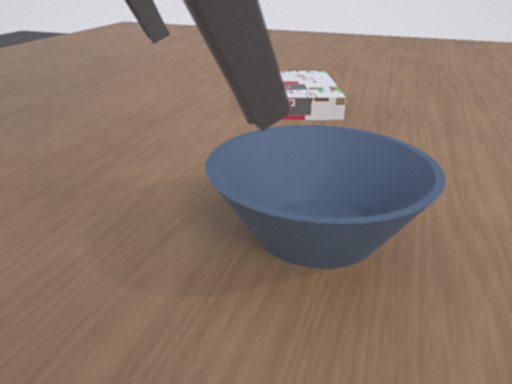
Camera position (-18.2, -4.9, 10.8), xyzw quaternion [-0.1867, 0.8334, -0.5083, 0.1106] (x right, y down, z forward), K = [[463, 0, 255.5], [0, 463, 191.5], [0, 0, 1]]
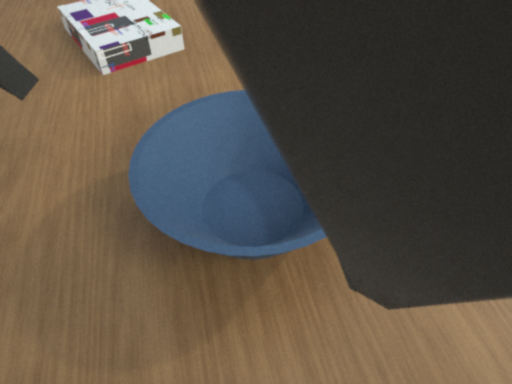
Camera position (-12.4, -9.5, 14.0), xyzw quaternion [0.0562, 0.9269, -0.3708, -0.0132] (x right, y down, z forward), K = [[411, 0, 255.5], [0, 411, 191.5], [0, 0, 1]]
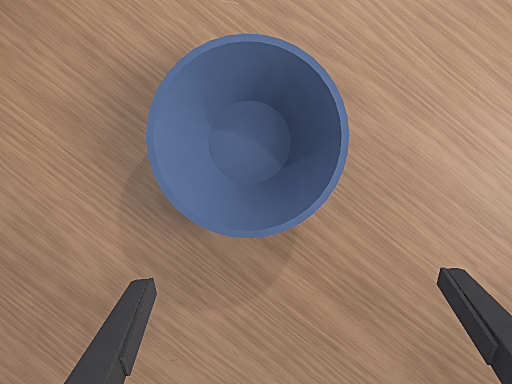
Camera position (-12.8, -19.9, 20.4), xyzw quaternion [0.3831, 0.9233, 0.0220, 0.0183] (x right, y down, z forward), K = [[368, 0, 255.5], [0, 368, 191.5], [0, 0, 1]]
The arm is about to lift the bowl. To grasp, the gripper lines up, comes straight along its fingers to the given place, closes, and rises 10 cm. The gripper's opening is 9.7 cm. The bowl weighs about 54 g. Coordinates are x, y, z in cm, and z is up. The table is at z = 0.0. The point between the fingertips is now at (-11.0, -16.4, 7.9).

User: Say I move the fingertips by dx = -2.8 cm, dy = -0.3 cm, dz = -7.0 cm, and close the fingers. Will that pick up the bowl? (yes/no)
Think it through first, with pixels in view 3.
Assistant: Open fingertips: (226, 203) and (409, 196)
Their height above the table: 0.9 cm
Way in: a finger hits the bowl at (222, 233).
Answer: no
